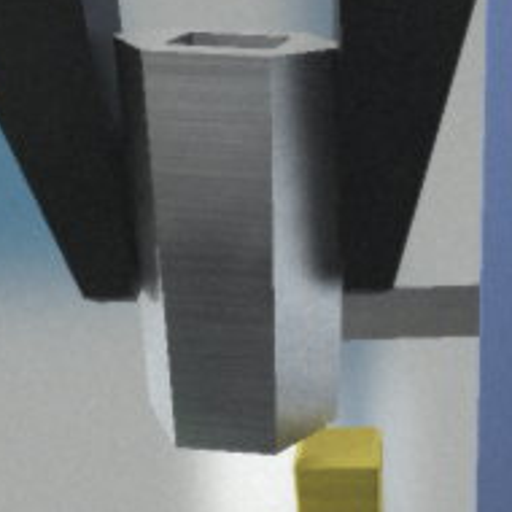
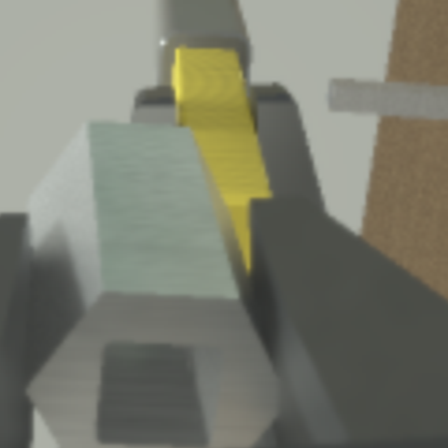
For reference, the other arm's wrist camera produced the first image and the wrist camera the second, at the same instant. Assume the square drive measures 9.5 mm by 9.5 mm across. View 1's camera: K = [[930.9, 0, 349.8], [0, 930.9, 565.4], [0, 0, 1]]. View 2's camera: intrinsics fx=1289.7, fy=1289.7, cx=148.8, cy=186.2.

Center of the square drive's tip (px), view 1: (337, 441)
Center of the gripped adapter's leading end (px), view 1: (243, 414)
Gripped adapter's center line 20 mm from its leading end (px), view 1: (236, 236)
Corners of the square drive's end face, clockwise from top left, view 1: (305, 426), (374, 425), (372, 457), (298, 457)
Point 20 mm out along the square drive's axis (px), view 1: (327, 258)
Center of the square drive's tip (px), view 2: (227, 237)
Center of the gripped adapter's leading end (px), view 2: (129, 203)
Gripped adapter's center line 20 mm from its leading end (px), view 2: (143, 292)
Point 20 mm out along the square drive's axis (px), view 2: (239, 321)
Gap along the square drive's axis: 1.6 mm
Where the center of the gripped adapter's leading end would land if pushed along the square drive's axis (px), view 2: (129, 198)
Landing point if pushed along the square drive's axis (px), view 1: (245, 427)

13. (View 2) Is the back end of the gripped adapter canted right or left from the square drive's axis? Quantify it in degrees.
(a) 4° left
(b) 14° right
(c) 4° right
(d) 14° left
c

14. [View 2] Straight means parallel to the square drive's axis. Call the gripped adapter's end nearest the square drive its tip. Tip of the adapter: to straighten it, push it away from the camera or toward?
Away

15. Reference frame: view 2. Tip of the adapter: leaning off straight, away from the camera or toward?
Toward

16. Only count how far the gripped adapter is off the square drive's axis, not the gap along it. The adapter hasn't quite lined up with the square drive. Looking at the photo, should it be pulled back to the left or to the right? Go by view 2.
It should be pulled back to the right.

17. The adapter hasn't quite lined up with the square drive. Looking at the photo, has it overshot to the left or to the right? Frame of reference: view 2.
It has overshot to the left.

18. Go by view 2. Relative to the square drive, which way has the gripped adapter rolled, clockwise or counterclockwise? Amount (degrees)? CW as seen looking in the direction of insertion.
Clockwise, 3°

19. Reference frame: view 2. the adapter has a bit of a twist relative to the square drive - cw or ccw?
cw

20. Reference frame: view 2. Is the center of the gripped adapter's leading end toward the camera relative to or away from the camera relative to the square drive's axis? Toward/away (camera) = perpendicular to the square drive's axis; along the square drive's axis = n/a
Toward

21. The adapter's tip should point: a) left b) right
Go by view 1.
b
